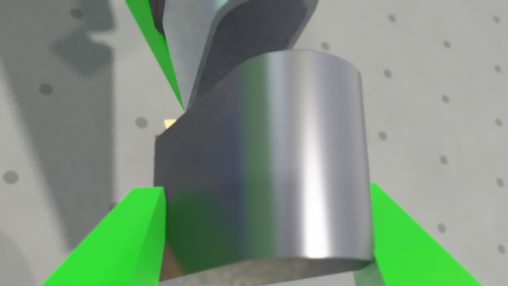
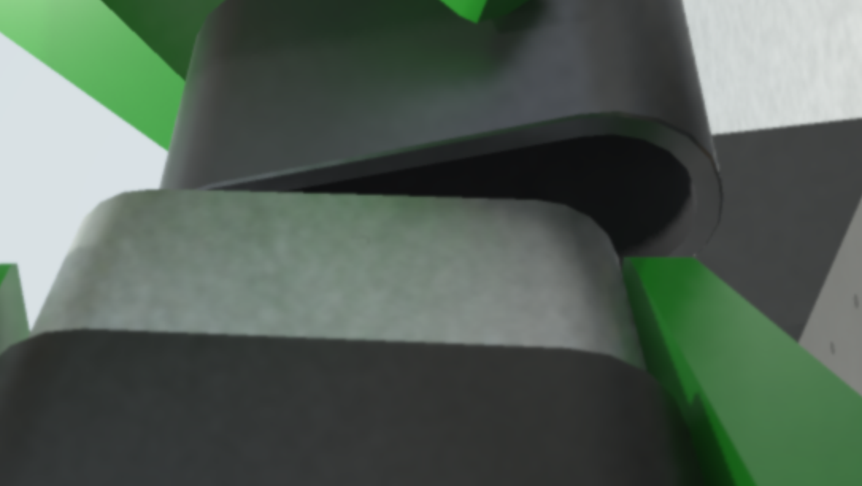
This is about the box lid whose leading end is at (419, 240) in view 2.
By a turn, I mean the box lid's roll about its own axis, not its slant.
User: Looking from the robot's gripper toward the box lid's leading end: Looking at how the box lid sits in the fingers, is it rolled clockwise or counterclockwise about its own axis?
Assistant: Clockwise
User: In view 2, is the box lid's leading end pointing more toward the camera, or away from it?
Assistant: Toward
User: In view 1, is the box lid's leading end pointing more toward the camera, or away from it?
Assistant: Away
